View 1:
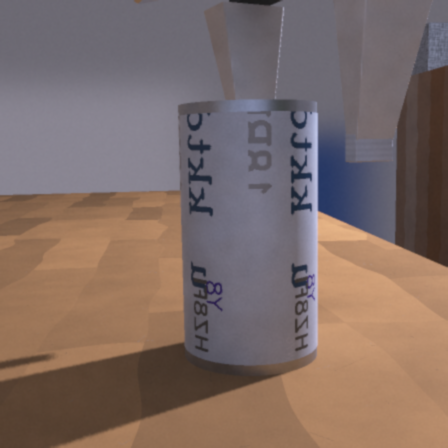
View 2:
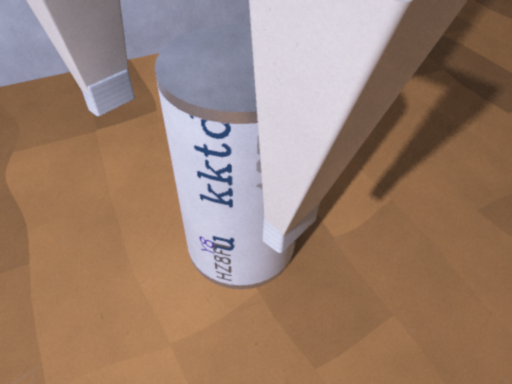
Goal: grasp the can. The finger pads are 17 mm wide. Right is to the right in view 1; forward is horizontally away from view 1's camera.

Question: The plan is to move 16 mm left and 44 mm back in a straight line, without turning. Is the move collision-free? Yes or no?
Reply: No
